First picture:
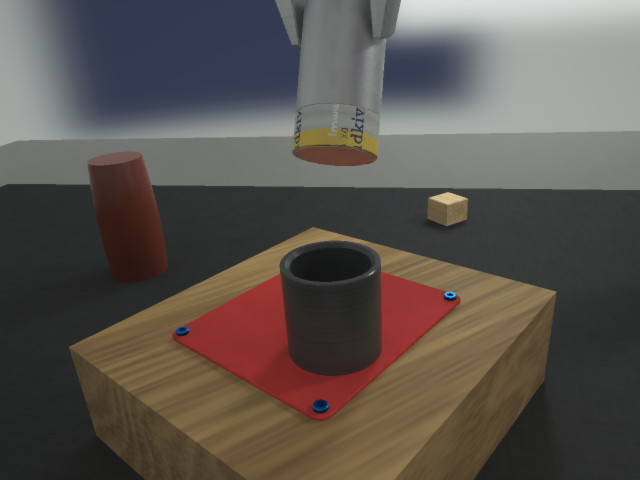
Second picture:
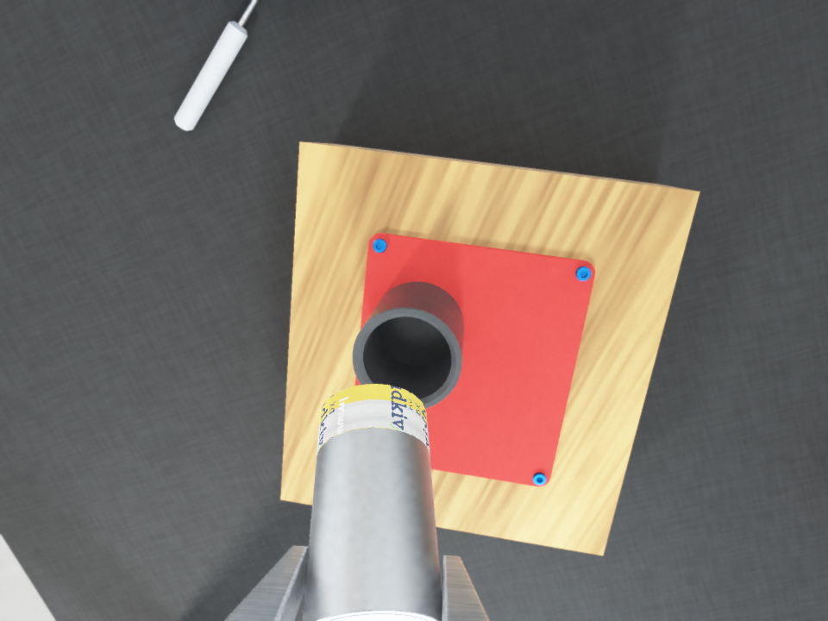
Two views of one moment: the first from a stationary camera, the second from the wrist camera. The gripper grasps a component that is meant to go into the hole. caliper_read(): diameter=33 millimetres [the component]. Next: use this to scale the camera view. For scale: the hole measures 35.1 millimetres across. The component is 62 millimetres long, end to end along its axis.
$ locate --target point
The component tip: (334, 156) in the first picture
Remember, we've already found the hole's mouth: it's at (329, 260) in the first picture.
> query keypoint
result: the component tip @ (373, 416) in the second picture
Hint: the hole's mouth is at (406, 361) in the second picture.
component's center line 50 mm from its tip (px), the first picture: (344, 31)
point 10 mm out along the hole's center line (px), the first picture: (328, 239)
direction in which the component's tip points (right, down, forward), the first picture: [-0.08, 1.00, -0.06]
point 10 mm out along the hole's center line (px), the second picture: (403, 371)
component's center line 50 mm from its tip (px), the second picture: (373, 585)
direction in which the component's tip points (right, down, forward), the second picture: [-0.05, -0.69, 0.72]
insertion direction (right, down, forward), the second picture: [0.11, -0.28, 0.95]
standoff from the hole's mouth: 45.3 mm
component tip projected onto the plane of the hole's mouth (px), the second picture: (394, 362)
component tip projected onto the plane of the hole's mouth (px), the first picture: (340, 262)

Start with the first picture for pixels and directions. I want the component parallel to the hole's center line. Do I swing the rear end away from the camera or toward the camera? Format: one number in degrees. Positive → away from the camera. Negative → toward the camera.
-28.2

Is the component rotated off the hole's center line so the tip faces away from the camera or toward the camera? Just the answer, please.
toward

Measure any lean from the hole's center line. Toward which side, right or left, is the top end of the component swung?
right

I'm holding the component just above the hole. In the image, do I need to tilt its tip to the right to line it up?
Yes

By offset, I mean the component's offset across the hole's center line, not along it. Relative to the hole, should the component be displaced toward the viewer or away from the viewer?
Away from the viewer

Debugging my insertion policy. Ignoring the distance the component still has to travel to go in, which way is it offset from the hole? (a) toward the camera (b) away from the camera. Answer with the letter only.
a
